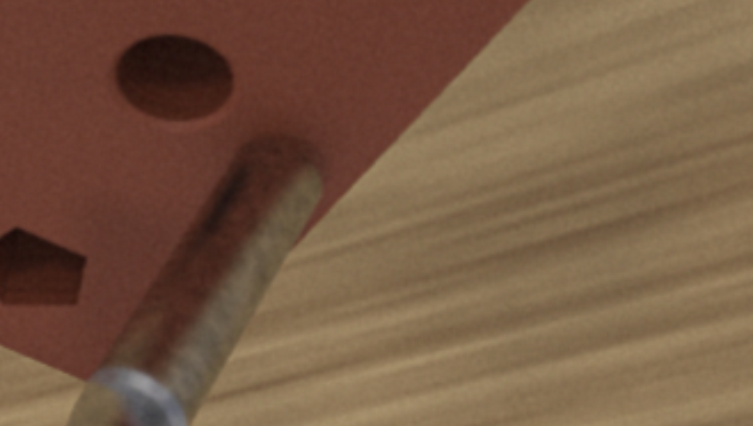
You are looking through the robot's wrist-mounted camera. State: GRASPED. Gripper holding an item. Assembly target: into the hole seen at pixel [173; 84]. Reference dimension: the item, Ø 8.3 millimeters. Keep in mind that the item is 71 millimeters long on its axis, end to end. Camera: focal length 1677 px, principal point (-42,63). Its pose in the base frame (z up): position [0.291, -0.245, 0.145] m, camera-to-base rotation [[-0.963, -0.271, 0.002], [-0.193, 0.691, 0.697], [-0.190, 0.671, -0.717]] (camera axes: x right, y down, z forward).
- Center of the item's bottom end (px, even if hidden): (280,171)
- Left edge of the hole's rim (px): (114,77)
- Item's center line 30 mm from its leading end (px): (141,400)
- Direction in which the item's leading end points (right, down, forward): [0.49, -0.54, 0.68]
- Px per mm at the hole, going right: 11.5
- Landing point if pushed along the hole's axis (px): (280,162)
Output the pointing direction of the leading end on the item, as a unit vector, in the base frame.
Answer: [-0.32, 0.01, -0.95]
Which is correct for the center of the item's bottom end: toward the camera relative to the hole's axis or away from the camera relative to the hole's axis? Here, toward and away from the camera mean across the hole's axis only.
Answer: Away
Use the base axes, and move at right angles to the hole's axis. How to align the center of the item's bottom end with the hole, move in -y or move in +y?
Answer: -y
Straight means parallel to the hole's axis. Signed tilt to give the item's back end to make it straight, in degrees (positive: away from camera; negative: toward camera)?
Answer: +5°
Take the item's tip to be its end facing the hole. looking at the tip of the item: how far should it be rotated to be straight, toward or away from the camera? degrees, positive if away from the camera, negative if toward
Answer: -5°
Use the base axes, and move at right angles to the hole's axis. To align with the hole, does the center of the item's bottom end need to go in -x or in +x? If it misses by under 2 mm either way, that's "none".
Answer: +x
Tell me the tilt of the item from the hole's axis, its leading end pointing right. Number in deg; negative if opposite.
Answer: 18
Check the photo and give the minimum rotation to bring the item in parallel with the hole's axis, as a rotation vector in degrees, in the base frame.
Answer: [0, -19, 0]
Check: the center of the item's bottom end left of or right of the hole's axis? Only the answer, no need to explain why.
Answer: Right
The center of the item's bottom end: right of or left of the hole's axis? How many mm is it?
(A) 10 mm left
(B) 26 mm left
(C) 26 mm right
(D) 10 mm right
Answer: D
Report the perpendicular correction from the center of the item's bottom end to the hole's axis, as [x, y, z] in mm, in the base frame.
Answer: [11.7, -5.6, 0.0]
